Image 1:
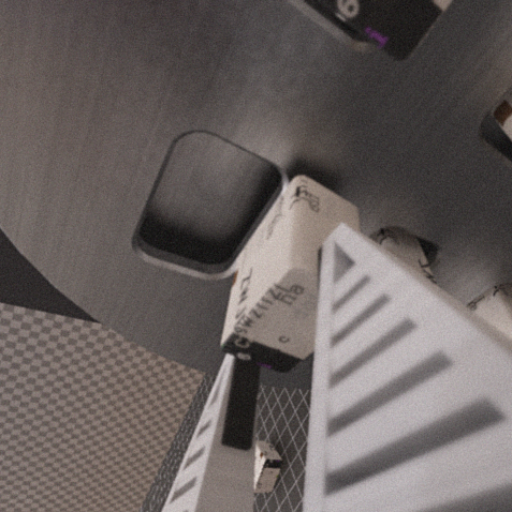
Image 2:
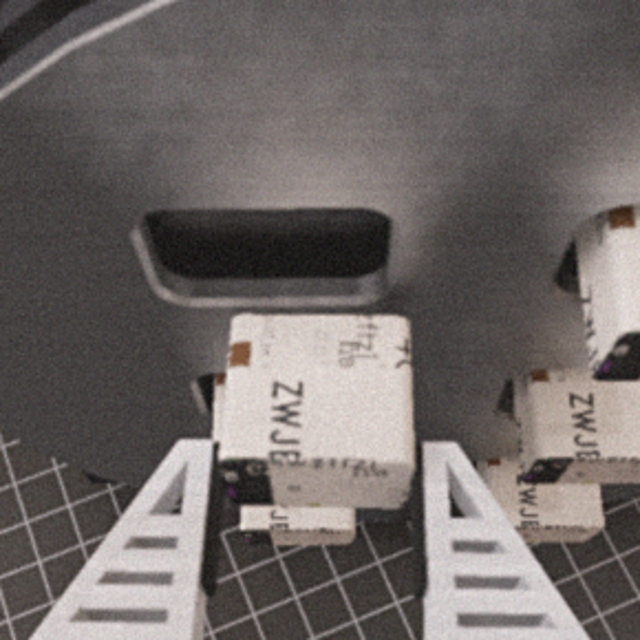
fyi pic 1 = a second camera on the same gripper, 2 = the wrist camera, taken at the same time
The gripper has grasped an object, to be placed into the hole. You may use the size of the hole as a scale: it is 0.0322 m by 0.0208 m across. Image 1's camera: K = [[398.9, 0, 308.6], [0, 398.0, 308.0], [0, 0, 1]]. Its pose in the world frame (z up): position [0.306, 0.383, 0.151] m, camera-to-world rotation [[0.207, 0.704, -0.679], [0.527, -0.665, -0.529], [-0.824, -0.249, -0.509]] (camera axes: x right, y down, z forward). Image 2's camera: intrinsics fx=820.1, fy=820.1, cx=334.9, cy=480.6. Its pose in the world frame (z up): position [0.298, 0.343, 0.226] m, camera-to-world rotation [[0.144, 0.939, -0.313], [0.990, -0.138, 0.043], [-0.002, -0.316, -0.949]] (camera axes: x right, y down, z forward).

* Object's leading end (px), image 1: (294, 236)
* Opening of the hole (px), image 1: (207, 218)
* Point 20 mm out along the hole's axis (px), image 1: (205, 295)
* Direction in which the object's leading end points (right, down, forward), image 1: [0.01, -0.75, 0.66]
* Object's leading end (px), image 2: (321, 344)
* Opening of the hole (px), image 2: (269, 262)
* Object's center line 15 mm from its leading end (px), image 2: (318, 430)
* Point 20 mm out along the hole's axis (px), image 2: (267, 400)
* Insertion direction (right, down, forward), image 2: [-0.01, -0.95, 0.32]
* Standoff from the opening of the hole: 4 mm
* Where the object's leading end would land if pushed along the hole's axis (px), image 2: (321, 321)
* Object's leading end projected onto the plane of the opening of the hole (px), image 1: (292, 224)

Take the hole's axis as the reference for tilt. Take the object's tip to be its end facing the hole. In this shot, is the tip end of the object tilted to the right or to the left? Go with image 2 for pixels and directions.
It's tilted to the right.

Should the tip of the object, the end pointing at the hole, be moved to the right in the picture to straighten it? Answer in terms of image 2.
No

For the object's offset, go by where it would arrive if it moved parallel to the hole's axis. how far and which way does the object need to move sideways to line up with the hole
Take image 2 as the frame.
7 mm left

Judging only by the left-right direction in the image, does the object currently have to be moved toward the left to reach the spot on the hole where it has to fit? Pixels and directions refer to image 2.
Yes

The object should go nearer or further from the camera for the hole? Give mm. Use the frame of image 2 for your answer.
Nearer, 16 mm.

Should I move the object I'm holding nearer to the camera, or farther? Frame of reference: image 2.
I should move it nearer.

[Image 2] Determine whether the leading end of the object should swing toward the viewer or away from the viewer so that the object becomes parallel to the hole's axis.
Toward

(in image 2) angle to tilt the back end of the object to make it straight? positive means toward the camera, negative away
-9°
